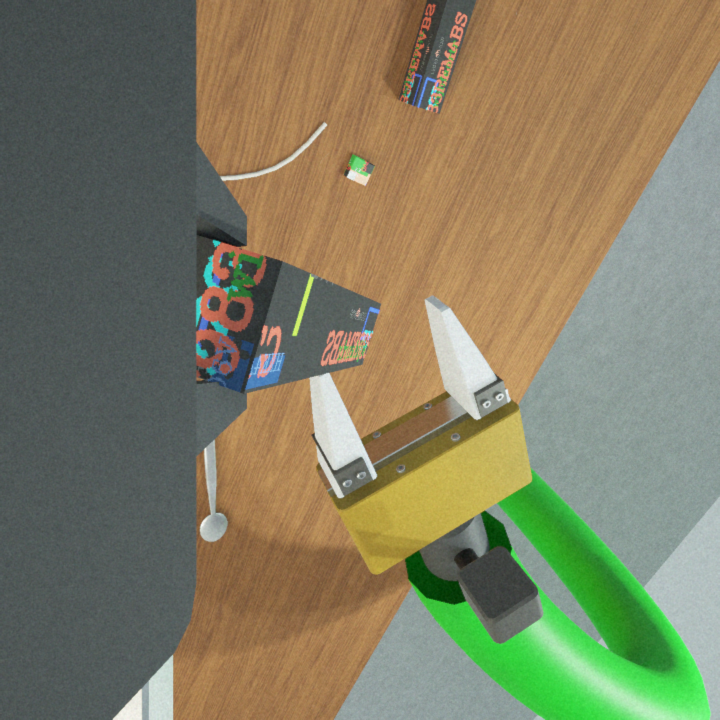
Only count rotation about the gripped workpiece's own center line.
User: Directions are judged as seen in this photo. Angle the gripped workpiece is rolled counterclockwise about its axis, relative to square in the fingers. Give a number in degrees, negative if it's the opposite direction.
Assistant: -18
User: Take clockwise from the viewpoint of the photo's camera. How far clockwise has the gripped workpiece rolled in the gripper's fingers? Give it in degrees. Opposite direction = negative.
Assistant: 18
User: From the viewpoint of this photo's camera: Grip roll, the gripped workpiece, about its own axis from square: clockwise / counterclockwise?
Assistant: Clockwise
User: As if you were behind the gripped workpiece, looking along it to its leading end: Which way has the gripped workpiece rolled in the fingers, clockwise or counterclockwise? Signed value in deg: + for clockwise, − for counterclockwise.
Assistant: 18
